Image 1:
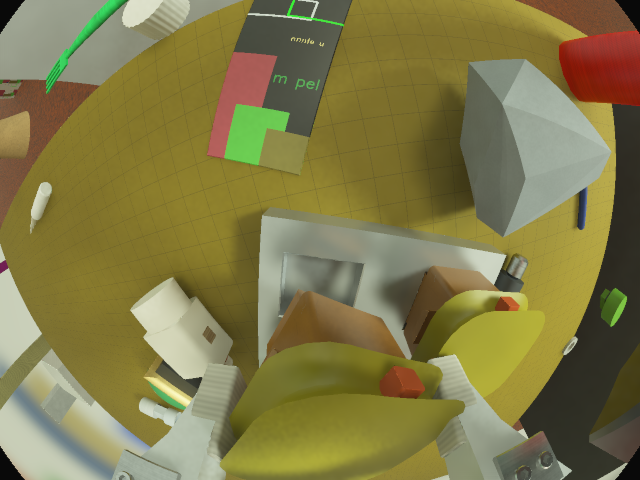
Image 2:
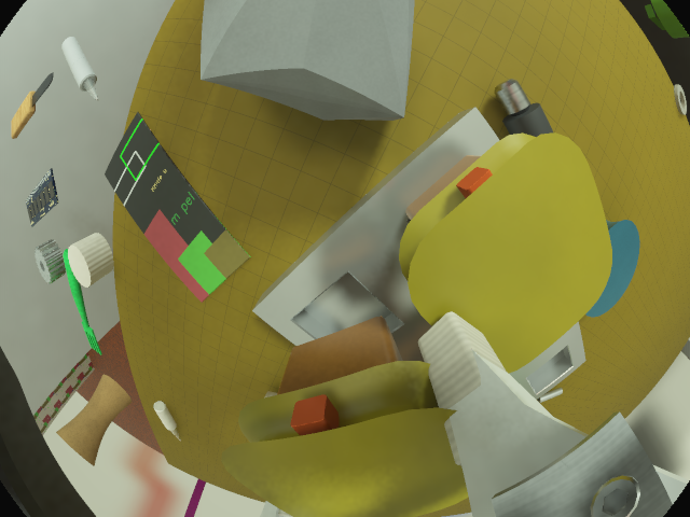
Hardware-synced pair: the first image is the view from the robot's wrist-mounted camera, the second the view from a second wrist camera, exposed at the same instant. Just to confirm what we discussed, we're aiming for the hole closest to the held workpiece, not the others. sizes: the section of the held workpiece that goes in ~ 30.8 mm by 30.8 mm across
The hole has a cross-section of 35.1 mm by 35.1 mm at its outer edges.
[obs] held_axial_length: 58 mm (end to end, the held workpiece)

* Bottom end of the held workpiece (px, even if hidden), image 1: [314, 328]
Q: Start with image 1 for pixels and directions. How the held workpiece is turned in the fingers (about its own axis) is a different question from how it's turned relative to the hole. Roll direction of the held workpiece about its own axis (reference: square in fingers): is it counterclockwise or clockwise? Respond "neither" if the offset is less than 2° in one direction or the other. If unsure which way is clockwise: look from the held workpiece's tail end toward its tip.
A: Clockwise
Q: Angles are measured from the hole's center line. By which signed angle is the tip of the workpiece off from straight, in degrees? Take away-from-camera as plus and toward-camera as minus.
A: +4°
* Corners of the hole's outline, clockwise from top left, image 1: [284, 253], [364, 264], [347, 325], [279, 315]
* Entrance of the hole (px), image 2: [347, 322]
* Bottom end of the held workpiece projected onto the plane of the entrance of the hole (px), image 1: [316, 305]
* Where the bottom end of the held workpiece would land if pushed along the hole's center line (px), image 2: [358, 332]
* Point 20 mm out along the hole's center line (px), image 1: [317, 320]
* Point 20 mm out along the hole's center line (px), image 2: [344, 354]
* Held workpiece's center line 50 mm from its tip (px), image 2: [365, 469]
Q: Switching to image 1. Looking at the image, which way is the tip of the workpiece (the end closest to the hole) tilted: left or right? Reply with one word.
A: left
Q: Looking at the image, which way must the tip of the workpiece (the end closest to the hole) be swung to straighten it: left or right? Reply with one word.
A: right
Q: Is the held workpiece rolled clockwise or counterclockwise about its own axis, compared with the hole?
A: Clockwise
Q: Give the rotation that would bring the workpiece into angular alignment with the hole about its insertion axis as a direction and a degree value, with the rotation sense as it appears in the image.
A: anticlockwise 20 deg
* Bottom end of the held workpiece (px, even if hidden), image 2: [358, 358]
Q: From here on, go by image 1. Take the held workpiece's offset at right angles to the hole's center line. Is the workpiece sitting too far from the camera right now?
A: Yes
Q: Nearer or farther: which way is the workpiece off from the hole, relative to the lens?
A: Farther
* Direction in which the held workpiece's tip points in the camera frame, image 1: [-0.13, -0.29, 0.95]
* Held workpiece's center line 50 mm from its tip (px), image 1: [336, 436]
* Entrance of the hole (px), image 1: [318, 292]
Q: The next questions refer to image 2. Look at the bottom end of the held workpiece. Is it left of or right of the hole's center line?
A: Right
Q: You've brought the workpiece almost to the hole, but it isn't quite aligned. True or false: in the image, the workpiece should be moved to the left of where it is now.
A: True
